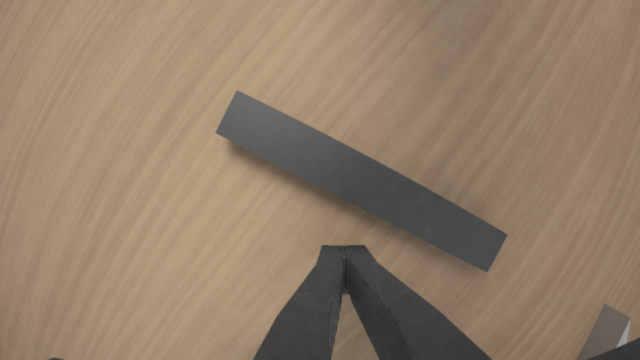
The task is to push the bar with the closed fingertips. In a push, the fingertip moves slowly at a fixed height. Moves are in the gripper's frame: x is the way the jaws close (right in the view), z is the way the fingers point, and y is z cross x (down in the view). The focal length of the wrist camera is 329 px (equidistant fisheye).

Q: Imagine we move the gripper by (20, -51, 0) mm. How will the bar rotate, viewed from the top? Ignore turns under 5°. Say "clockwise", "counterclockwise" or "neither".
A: counterclockwise
